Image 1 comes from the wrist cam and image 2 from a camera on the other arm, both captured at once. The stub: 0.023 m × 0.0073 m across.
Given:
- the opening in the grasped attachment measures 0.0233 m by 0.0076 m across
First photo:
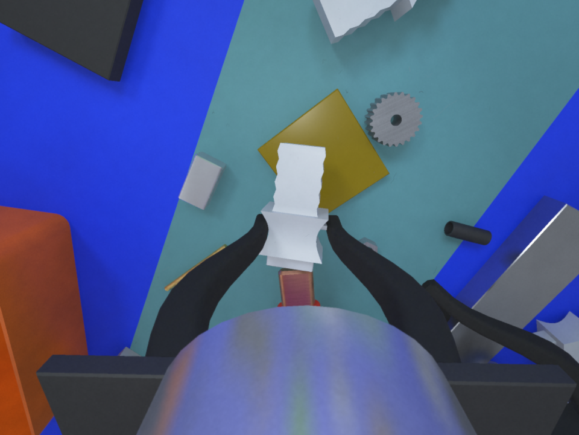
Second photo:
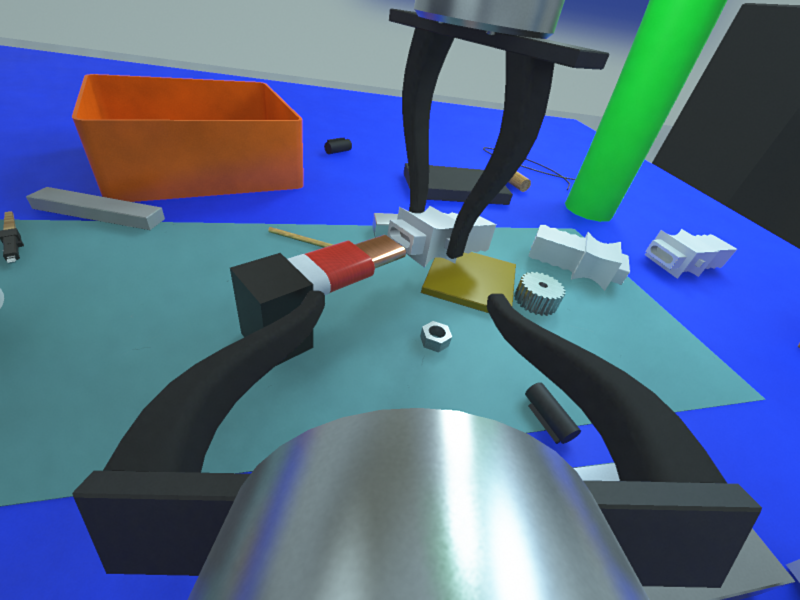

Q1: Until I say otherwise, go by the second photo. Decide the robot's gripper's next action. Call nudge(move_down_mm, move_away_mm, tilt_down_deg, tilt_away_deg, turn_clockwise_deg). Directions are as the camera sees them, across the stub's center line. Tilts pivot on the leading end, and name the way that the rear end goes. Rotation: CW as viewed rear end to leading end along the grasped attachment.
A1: nudge(3.9, -0.1, -12, 4, -6)

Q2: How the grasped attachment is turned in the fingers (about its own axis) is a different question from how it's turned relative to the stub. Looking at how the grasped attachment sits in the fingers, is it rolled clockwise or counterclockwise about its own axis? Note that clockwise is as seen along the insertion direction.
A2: clockwise

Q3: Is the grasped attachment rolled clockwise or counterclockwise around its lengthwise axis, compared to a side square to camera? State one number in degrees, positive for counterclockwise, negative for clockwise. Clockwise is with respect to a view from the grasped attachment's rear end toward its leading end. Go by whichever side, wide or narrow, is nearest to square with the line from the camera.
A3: 24.8
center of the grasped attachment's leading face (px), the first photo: [290, 264]
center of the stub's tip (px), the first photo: [295, 268]
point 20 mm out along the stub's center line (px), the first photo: [292, 241]
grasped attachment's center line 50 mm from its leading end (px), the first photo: [299, 186]
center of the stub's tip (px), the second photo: [395, 245]
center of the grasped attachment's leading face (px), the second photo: [399, 237]
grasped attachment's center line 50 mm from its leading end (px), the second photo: [457, 232]
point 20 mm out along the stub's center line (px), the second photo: [417, 237]
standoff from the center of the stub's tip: 5 mm
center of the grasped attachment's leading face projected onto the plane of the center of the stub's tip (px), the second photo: [393, 239]
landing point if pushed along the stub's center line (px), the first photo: [291, 271]
